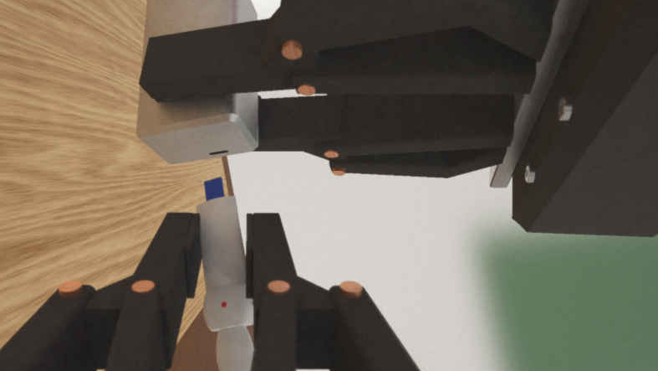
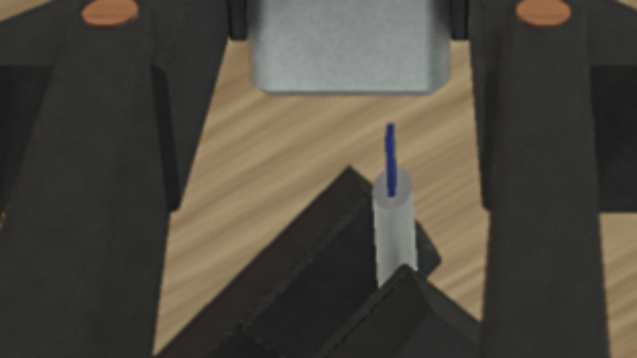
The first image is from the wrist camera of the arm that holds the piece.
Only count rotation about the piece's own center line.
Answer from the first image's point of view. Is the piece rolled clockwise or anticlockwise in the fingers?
Anticlockwise
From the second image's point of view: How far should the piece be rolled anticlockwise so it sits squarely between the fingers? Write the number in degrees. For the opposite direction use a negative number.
20.8
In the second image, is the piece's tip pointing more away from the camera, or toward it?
Toward
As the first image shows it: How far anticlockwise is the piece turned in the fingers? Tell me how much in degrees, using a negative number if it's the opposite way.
20.8
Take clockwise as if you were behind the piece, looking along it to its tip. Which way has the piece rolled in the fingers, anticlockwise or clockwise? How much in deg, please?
Anticlockwise, 20.8 degrees
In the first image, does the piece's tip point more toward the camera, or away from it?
Away
